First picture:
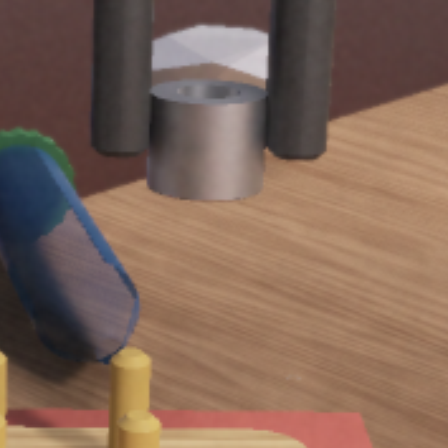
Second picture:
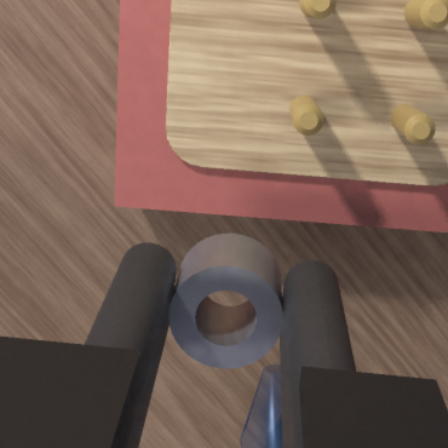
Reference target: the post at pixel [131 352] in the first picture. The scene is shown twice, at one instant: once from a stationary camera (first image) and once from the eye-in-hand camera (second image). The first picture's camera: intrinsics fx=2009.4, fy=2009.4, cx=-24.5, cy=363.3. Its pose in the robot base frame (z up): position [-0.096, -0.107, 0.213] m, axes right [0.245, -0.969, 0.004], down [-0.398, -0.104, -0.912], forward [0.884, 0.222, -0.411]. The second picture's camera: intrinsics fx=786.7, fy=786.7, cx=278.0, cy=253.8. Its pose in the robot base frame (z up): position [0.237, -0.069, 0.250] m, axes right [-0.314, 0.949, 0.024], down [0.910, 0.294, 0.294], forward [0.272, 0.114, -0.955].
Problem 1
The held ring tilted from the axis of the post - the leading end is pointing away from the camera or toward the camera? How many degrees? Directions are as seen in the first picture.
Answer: Toward, 4°
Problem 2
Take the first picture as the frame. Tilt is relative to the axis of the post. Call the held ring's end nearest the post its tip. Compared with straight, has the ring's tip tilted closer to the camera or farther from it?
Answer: Closer to the camera.
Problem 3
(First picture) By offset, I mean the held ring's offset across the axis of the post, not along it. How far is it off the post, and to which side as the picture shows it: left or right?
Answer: 13 mm to the right
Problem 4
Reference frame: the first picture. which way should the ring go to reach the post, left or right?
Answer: left
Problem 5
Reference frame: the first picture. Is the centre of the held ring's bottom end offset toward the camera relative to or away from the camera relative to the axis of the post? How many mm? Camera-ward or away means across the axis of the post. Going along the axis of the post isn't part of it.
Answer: Away, 37 mm
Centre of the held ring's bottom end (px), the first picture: (204, 186)
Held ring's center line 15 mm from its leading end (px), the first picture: (207, 115)
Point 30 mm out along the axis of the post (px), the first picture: (136, 206)
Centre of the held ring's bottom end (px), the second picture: (229, 281)
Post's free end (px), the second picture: (308, 120)
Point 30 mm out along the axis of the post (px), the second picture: (317, 139)
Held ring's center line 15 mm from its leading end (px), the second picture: (227, 308)
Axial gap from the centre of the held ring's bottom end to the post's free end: 22 mm
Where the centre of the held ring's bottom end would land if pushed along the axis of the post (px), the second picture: (232, 253)
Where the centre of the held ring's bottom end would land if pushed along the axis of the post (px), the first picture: (199, 284)
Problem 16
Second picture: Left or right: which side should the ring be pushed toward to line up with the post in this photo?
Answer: right
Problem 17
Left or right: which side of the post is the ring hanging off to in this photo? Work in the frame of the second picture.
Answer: left
